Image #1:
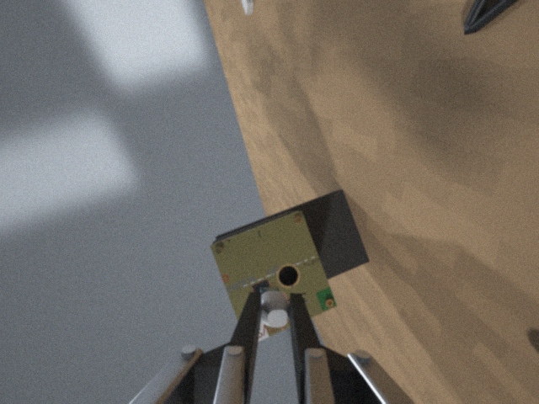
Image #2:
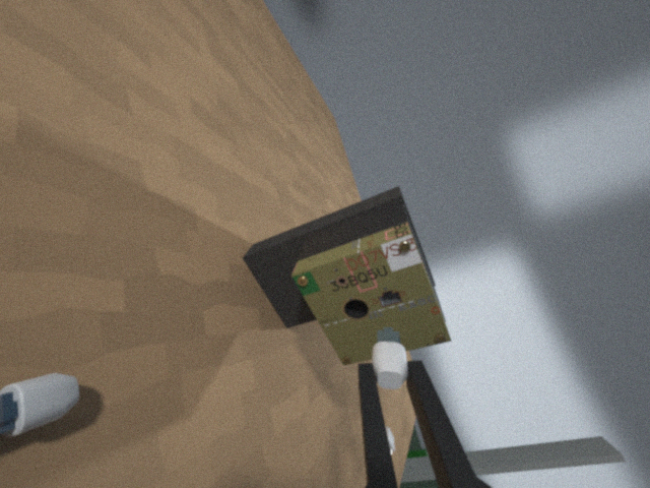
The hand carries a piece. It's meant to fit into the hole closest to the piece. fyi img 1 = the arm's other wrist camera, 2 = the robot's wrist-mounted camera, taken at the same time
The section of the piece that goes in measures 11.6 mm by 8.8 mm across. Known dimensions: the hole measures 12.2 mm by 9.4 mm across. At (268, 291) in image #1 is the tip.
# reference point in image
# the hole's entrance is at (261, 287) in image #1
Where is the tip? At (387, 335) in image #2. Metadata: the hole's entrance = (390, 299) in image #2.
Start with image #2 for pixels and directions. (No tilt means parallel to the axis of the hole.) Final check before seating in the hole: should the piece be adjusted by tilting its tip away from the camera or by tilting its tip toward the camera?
It should be adjusted by tilting its tip 8° toward the camera.
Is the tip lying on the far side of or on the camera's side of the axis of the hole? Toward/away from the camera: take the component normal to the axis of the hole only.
far side
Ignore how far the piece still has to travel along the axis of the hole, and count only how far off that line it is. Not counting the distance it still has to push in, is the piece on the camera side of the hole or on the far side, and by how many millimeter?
On the far side, 4 mm.
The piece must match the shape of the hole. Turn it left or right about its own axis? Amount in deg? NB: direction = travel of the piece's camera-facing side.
left, 21 degrees
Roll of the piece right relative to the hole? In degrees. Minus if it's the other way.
+21
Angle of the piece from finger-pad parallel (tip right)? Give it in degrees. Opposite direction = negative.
+10
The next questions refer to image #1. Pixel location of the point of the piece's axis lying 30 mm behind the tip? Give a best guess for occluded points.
(276, 315)
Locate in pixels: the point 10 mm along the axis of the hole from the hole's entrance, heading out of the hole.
(262, 291)
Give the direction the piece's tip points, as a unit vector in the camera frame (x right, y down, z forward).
[-0.14, -0.08, 0.99]
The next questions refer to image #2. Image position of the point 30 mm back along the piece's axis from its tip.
(389, 375)
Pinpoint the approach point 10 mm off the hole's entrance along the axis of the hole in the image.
(391, 309)
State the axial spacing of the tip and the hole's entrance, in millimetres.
27 mm
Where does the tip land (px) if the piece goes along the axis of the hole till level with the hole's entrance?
(385, 305)
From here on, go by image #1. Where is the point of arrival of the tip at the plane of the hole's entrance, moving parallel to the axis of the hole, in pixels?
(264, 281)
